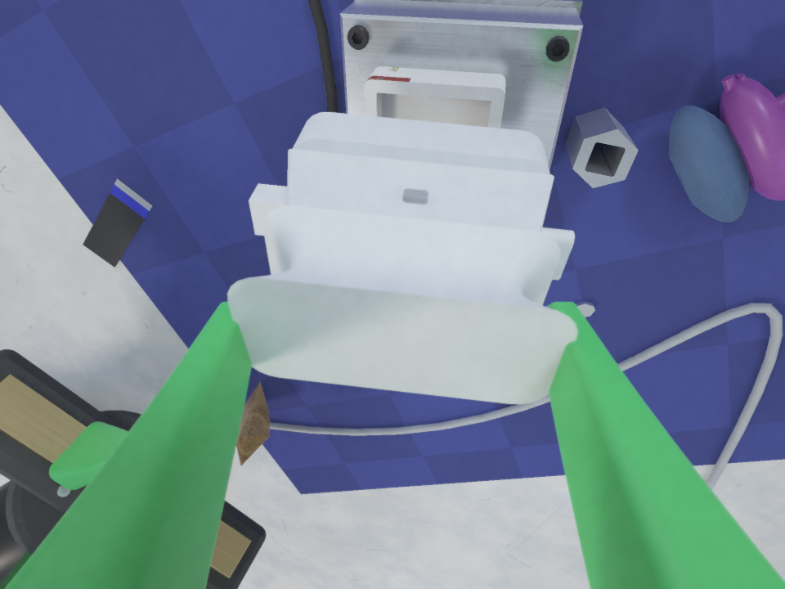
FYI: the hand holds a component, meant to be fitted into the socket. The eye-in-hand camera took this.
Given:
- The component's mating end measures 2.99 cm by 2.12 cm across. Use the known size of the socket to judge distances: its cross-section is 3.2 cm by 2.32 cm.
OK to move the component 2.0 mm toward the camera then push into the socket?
Not yet. That move goes the wrong way. Swing the component's tail end 5.5 degrees left, pivoting on its tip. Turn it 3.1 degrees counterclockwise, as seen from its tail end. Shift the component 2.0 mm away from the camera. Then guide it straight in.
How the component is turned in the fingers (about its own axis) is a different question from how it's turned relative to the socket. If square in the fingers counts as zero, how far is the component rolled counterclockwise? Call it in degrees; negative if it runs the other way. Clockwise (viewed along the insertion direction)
-3.1
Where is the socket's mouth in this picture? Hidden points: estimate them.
x=430, y=137
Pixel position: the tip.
x=421, y=159
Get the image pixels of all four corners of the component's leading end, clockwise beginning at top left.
x=368, y=116, x=483, y=127, x=470, y=197, x=367, y=187
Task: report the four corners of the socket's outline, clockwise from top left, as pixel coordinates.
x=376, y=92, x=491, y=100, x=481, y=179, x=377, y=169
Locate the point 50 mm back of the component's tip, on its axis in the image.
x=404, y=290
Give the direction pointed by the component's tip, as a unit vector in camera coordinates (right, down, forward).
[0.10, -0.70, 0.71]
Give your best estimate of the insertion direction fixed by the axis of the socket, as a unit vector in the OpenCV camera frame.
[0.18, -0.65, 0.74]
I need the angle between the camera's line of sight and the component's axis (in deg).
28.7 degrees
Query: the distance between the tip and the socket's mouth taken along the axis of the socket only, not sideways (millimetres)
18.7 mm
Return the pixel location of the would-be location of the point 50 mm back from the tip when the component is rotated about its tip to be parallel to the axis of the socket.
x=382, y=277
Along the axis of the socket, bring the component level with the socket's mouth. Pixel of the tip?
x=431, y=130
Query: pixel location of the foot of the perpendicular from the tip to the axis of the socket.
x=421, y=166
